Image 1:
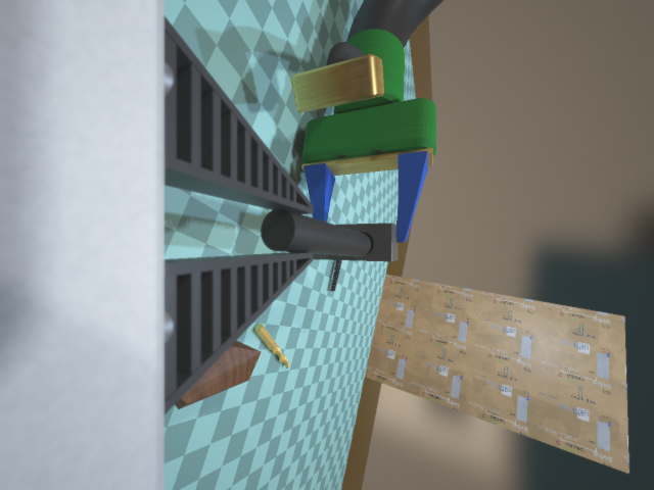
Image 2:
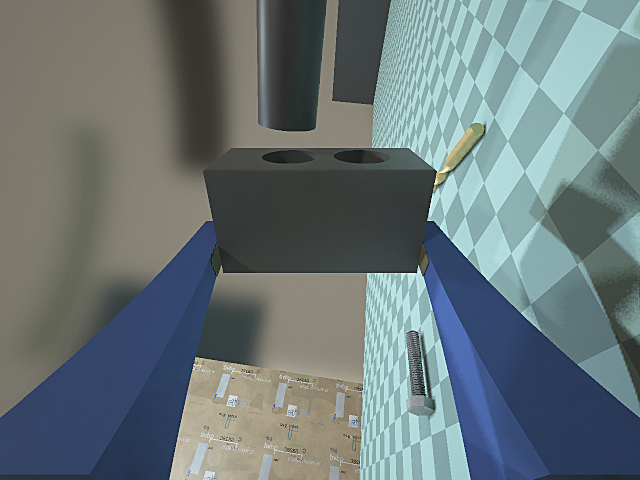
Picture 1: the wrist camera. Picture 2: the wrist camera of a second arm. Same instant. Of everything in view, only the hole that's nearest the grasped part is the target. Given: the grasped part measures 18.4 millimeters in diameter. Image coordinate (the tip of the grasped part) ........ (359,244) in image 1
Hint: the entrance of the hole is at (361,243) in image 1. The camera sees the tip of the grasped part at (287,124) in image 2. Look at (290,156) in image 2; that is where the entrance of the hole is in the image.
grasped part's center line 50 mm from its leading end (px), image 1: (329,239)
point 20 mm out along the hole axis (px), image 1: (355,243)
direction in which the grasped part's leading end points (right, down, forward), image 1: [0.46, 0.06, 0.88]
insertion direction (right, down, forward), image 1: [0.38, 0.01, 0.93]
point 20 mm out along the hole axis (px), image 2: (287,89)
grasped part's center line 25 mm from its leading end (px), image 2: (290,29)
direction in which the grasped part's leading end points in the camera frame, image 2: [-0.10, 0.84, 0.54]
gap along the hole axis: 10 mm
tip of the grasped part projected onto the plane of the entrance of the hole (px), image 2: (289,155)
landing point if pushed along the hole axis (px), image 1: (362,244)

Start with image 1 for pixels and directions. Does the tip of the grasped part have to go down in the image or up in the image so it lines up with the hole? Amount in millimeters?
up, 1 mm

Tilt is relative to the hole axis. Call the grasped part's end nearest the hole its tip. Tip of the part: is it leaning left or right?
Right.

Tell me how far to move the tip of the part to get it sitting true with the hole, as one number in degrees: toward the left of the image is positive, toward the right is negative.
5.7°

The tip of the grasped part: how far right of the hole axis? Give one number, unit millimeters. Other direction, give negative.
+1
